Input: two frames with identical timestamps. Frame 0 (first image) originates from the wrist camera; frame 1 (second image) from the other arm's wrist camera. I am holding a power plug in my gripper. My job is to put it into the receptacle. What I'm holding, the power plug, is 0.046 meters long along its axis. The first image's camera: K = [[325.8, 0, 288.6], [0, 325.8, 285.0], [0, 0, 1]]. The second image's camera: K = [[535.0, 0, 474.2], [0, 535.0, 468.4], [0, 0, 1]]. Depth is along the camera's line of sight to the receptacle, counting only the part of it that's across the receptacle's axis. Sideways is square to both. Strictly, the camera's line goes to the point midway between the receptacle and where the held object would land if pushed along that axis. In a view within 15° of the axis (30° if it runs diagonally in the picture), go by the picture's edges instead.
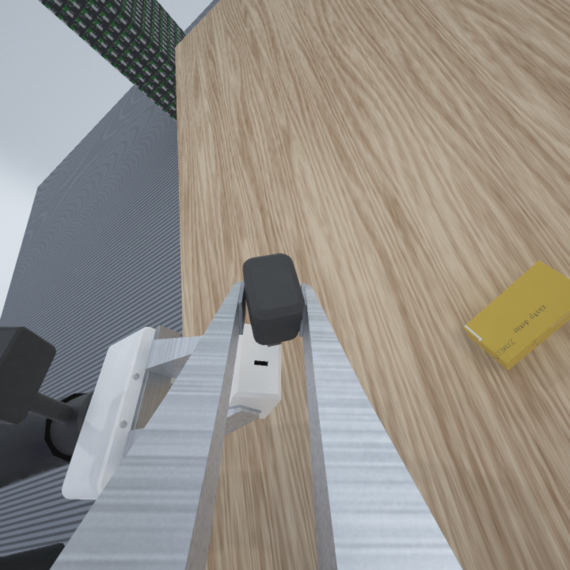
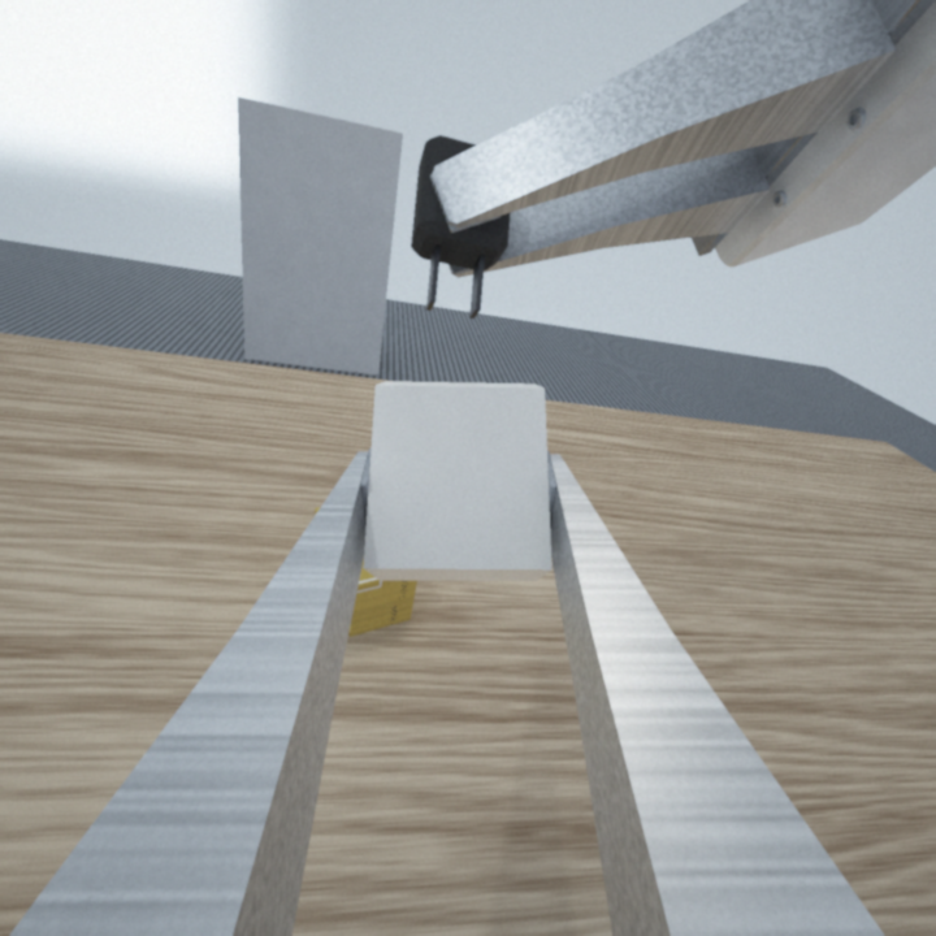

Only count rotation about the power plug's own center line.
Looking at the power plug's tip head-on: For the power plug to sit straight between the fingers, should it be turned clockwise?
No
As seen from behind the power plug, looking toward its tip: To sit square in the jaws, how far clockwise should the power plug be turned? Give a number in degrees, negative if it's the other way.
14
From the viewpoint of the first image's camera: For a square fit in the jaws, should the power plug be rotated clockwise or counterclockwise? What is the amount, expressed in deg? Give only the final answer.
14 degrees clockwise
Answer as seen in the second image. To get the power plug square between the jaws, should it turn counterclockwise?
Yes
